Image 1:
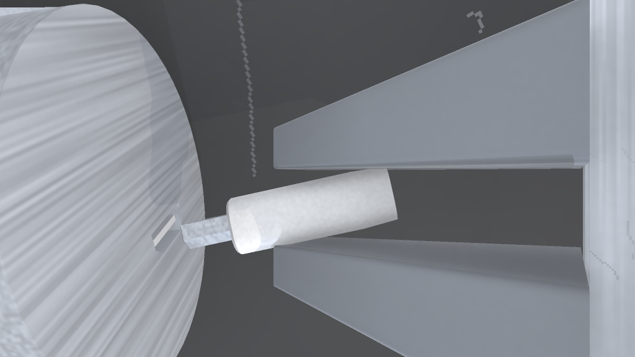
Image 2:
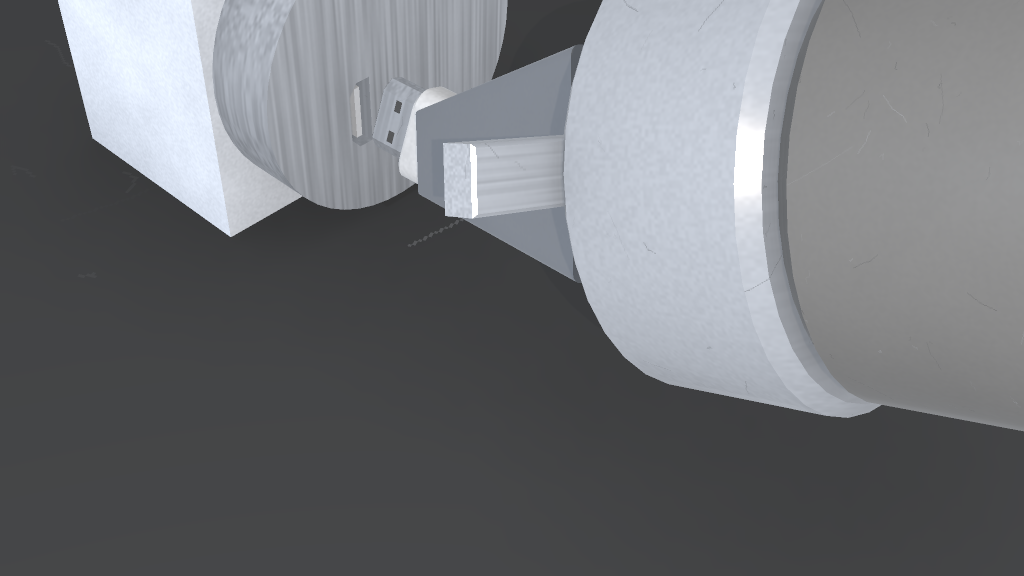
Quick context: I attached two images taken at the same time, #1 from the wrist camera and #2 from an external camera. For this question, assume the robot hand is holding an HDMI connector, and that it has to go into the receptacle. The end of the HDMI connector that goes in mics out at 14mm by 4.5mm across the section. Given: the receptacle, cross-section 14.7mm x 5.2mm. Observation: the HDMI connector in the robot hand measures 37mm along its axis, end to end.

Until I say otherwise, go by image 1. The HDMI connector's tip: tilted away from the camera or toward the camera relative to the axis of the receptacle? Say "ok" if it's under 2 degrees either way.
ok
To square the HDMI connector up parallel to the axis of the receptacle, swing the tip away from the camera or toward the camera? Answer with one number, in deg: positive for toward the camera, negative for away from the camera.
0
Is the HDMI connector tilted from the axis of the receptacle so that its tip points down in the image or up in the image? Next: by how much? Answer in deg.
Down, 6 degrees
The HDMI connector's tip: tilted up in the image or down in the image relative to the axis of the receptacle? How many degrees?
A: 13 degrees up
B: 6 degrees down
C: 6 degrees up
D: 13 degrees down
B
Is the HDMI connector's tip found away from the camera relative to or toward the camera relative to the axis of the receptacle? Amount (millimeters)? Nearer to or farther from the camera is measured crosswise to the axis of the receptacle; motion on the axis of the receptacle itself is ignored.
Toward, 3.4 mm
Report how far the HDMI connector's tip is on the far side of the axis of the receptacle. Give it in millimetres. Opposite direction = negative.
-3.4
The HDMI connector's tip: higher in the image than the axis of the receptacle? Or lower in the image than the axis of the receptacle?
Lower
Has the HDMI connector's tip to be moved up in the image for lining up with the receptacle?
Yes
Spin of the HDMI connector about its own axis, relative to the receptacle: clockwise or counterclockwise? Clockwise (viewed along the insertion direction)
Clockwise
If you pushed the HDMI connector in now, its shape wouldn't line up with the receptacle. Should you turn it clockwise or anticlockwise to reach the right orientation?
Turn it anticlockwise.
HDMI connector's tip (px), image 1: (196, 233)
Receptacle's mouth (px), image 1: (169, 229)
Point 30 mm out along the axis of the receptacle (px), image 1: (318, 214)
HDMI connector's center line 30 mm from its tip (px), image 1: (351, 200)
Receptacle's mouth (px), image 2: (360, 114)
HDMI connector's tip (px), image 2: (384, 111)
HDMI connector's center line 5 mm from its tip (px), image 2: (404, 122)
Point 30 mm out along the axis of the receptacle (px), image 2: (471, 179)
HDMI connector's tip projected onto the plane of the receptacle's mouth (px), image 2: (360, 97)
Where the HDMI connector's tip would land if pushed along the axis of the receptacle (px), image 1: (162, 237)
